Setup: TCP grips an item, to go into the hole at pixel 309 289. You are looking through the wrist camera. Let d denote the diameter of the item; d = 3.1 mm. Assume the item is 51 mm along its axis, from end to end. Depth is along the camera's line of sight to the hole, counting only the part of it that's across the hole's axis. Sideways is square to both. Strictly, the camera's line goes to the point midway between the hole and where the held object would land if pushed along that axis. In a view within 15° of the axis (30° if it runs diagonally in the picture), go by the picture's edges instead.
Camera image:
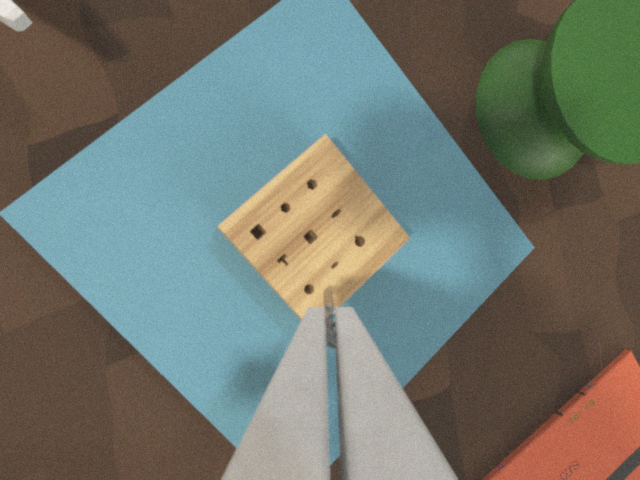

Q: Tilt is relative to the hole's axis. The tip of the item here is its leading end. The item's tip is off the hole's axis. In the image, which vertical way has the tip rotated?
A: Up
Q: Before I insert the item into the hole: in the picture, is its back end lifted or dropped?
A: Dropped
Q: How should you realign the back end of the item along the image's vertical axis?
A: Tilt it up
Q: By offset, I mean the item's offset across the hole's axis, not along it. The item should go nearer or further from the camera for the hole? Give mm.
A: Nearer, 6 mm.
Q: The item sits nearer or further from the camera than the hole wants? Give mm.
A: Further, 6 mm.
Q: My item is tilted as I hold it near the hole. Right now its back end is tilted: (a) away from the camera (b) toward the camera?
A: b
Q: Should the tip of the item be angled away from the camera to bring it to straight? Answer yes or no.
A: no
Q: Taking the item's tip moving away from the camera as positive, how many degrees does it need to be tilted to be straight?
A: -11°
